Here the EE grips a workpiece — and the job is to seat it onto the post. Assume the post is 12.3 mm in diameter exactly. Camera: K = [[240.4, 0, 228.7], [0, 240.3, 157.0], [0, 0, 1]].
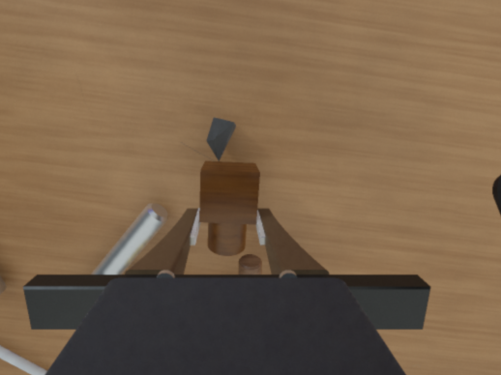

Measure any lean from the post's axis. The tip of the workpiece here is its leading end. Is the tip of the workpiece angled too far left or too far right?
Too far left

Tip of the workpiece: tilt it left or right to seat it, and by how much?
Right by 3°

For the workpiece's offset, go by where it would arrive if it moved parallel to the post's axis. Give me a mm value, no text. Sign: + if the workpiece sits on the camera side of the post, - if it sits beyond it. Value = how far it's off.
-6.7

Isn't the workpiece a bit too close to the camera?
No

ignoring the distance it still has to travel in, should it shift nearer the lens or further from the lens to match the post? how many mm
nearer the lens, 6.7 mm

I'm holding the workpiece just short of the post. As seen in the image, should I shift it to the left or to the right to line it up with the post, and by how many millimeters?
To the right, 12.8 mm

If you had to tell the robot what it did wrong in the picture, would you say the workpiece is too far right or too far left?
I'd say it's too far left.
